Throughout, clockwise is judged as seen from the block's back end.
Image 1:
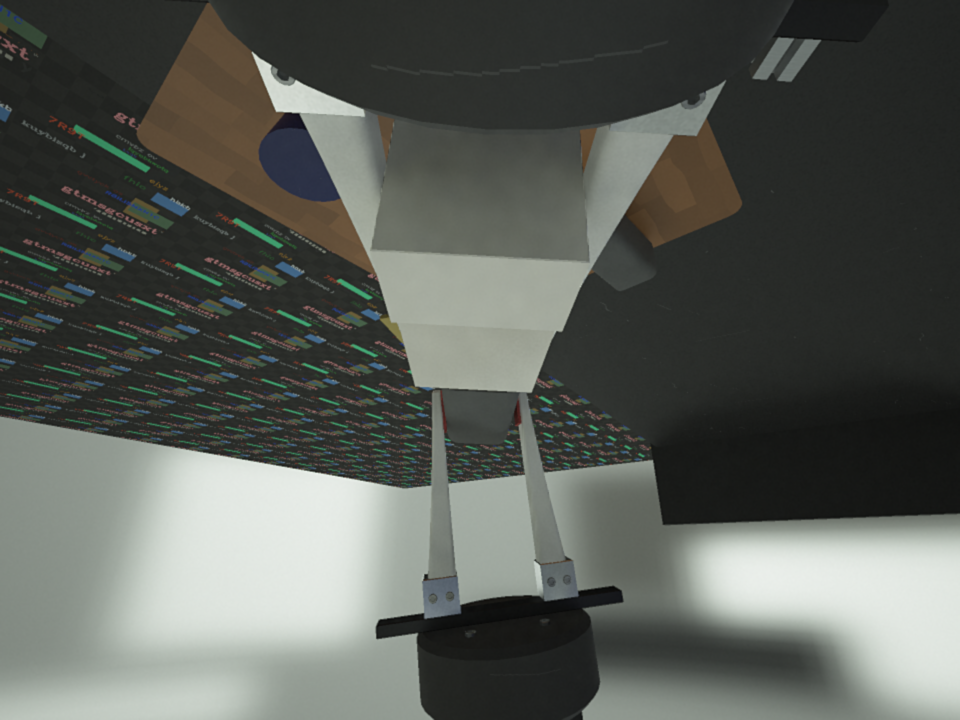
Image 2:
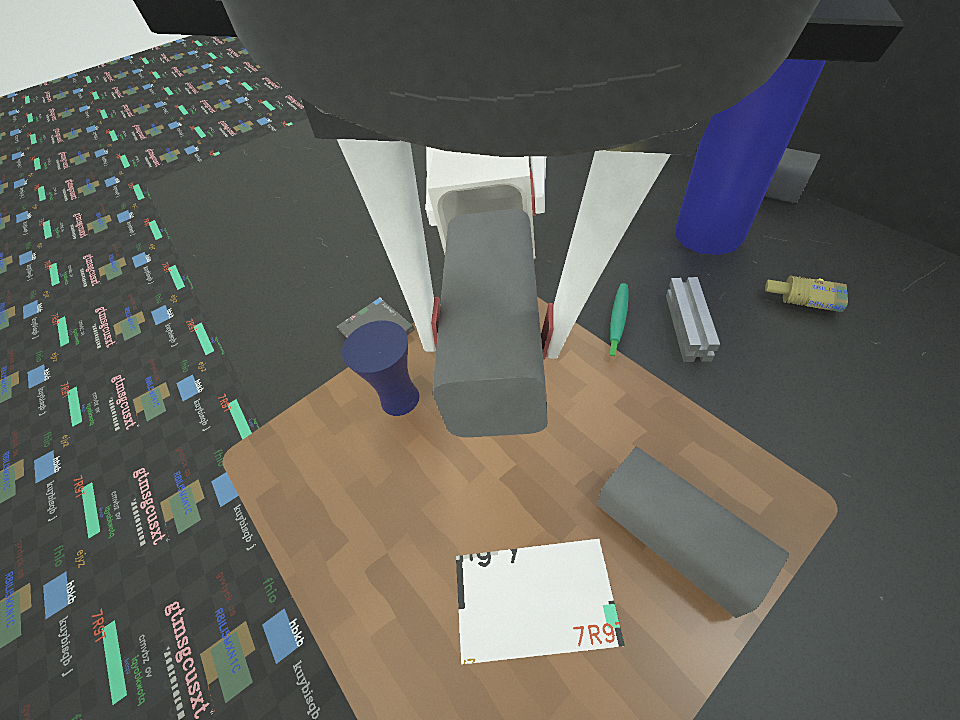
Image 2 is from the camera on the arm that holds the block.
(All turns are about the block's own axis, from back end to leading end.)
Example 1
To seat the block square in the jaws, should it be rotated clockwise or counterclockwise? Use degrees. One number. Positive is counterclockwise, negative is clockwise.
-9.4
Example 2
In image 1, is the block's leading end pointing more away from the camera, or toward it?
toward
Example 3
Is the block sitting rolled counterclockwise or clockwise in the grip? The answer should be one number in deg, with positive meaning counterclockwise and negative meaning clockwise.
+9.4
